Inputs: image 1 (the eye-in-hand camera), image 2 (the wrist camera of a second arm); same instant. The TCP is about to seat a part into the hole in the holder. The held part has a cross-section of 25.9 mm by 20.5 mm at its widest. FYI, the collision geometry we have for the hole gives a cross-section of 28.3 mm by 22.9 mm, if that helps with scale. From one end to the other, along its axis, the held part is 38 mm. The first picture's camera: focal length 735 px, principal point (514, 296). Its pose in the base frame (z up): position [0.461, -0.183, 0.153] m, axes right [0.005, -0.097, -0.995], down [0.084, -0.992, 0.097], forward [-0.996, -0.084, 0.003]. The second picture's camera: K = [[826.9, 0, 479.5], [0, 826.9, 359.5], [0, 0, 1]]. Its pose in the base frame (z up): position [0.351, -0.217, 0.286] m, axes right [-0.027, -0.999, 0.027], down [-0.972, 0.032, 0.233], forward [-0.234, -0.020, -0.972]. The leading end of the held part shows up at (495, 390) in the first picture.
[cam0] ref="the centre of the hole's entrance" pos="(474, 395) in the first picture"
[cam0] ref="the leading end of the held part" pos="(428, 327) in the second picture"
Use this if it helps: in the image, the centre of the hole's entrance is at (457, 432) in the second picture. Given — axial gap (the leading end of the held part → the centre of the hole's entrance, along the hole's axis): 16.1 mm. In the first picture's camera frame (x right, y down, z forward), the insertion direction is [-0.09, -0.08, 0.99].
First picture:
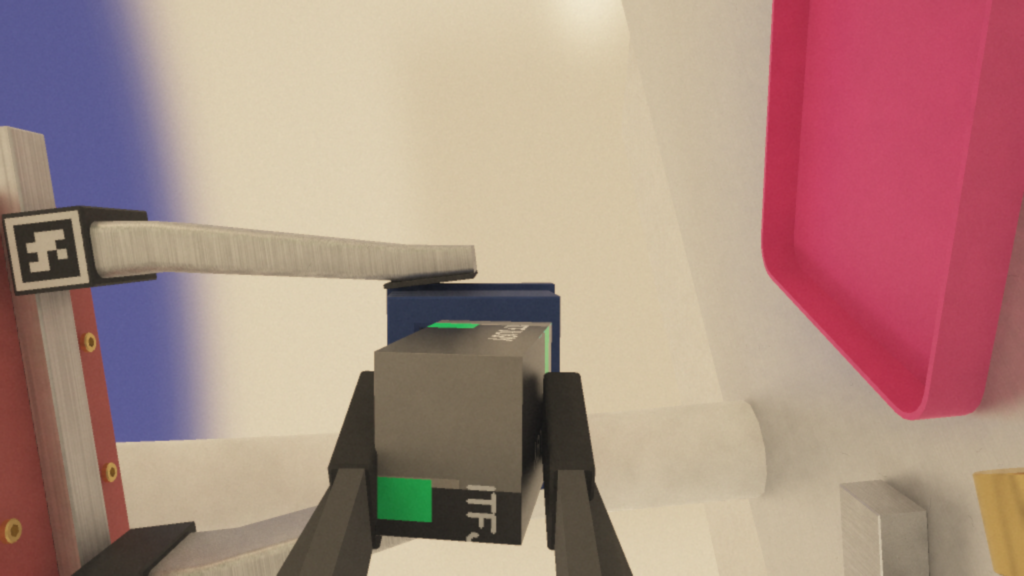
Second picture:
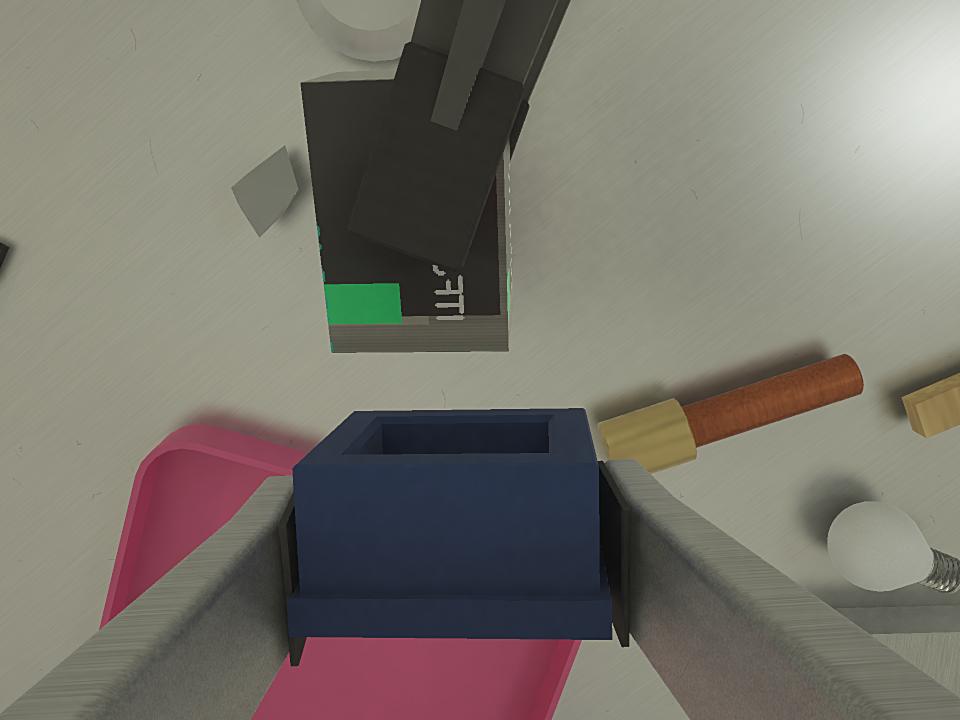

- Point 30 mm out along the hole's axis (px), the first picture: (482, 432)
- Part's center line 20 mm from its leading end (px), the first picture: (473, 416)
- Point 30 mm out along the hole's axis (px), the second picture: (450, 236)
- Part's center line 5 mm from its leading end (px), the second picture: (426, 297)
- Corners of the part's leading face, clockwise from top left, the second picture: (360, 307), (513, 305), (508, 351), (331, 353)
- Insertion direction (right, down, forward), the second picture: [0.03, 0.99, 0.15]
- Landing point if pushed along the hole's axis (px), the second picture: (432, 428)
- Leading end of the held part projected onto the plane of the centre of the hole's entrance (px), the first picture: (490, 374)
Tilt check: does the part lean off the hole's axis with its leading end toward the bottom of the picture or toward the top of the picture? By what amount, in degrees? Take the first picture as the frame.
0 degrees
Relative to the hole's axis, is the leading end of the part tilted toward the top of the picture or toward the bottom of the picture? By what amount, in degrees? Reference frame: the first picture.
0 degrees
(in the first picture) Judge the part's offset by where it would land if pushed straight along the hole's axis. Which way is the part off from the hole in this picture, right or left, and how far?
Right, 3.3 mm
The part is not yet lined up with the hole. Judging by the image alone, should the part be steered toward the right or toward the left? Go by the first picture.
Toward the left
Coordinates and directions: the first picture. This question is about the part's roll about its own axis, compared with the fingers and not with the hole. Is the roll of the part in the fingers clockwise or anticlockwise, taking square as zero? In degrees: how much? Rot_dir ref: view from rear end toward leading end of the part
0 degrees
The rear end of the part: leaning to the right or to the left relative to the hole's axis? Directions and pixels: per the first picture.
Left
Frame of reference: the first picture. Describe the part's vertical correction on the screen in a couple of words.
Move it down
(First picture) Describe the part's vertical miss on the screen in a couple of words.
Too far up
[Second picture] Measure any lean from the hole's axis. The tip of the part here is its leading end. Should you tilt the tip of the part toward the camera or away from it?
toward
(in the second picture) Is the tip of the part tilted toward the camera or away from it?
away
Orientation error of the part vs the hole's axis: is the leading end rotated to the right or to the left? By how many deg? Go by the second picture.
1 degree right
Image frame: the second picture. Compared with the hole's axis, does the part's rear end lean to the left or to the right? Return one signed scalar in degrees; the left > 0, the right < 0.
+1
